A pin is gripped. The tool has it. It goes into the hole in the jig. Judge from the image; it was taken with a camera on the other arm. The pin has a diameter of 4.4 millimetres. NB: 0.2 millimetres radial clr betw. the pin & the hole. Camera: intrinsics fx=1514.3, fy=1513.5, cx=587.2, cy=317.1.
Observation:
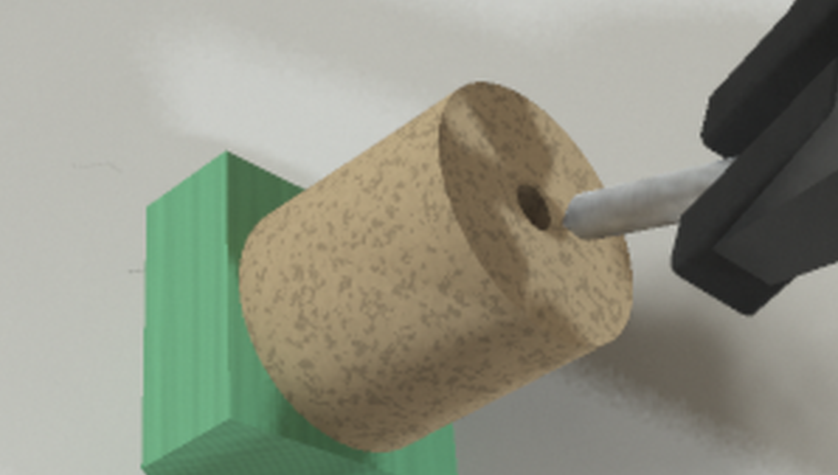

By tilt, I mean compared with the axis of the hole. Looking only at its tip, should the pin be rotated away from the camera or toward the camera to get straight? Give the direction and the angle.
Toward the camera, 25°

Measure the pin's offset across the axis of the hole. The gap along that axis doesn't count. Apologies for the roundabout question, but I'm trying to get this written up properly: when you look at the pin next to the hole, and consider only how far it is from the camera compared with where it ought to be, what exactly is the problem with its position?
It's too far from the camera

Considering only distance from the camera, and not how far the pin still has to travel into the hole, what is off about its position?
It is too far from the camera

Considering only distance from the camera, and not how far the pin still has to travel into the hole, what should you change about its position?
Move it closer to the camera

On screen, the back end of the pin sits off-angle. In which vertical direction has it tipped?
Down

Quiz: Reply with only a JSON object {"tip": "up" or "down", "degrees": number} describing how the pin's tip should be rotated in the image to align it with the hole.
{"tip": "down", "degrees": 10}

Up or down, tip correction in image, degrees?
Down 10°

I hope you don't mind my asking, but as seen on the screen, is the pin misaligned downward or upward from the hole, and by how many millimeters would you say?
Downward, 2.8 mm

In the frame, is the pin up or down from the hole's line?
It's down from the line in the frame.
